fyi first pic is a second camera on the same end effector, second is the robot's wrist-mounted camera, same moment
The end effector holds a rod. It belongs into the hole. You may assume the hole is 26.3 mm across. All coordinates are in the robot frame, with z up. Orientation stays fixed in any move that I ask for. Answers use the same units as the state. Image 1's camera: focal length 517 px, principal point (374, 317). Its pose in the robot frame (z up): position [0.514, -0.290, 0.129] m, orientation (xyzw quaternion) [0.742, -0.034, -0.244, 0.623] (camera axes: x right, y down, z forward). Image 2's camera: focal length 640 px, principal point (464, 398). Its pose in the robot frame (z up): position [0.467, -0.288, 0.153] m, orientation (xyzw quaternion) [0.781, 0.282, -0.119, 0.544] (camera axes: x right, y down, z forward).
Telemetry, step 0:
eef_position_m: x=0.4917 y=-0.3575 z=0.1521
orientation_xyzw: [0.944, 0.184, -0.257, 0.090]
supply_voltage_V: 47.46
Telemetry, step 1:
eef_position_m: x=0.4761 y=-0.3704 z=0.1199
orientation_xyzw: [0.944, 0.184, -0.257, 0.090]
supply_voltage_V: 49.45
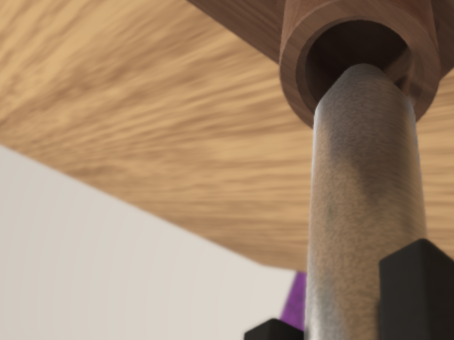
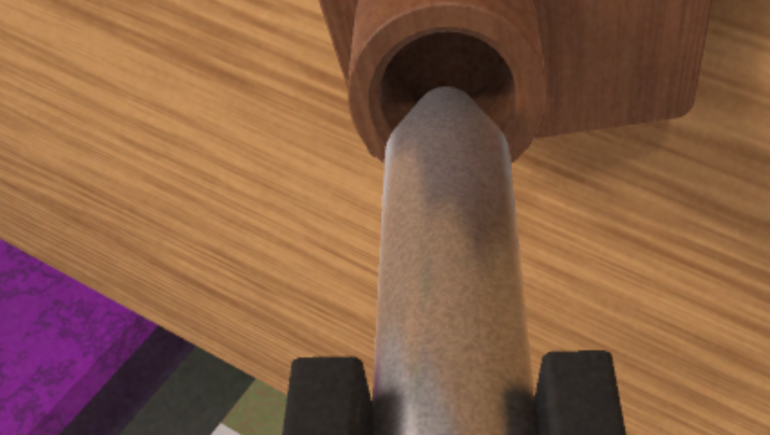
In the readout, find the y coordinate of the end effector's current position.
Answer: -0.3704 m
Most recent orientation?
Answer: [0.944, 0.184, -0.257, 0.090]
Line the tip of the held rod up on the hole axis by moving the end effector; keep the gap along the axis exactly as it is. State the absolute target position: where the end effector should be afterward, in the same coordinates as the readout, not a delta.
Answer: x=0.4758 y=-0.3688 z=0.1196
